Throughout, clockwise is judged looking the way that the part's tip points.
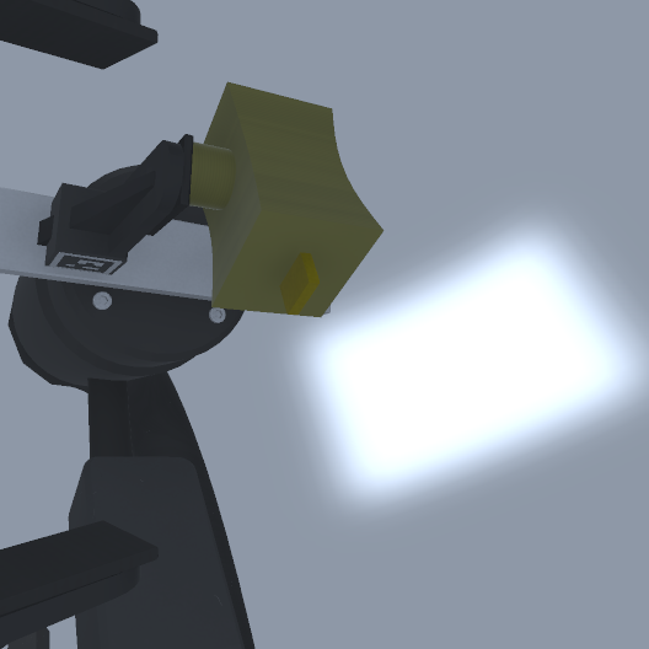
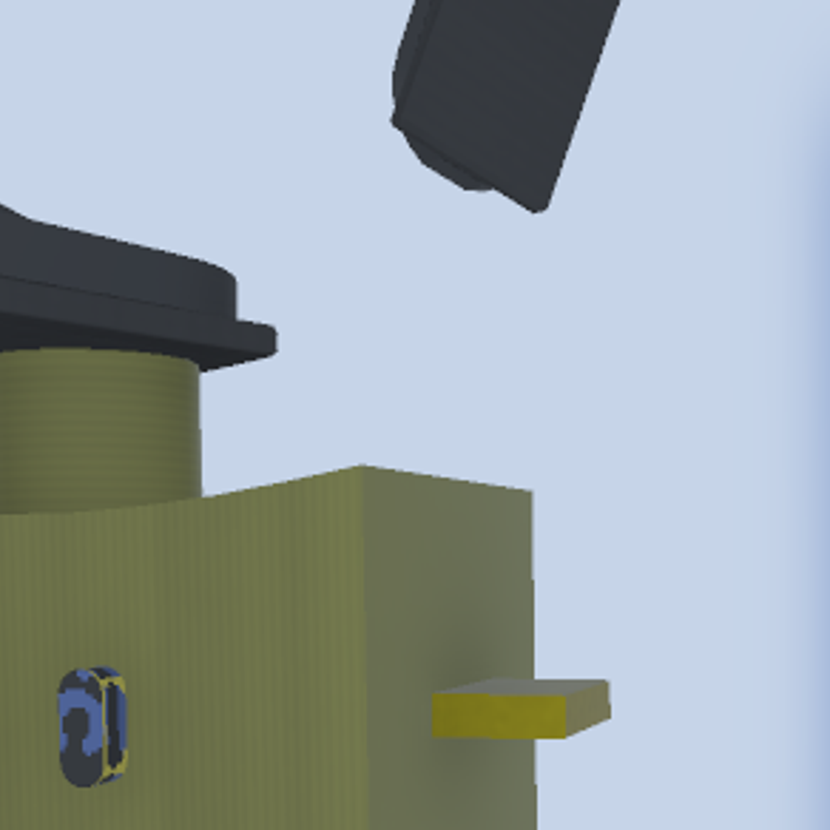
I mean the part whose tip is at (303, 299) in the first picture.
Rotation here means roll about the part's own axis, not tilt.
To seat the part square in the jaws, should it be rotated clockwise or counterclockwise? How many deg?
counterclockwise, 2.7 degrees
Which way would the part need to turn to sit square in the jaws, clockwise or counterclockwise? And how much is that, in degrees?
counterclockwise, 2.7 degrees
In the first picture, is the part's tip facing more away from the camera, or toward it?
toward
